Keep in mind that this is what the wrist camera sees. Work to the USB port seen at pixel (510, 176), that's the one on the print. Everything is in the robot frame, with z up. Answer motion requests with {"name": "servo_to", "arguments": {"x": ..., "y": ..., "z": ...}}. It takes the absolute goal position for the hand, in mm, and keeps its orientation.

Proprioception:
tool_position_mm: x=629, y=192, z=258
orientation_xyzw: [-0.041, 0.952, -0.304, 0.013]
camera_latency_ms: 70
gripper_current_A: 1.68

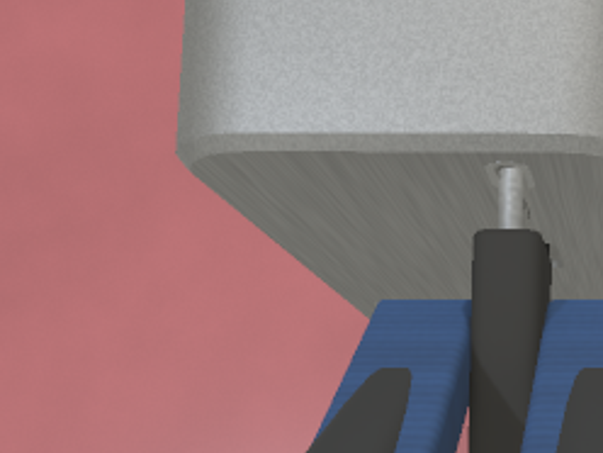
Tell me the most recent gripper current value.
1.68 A
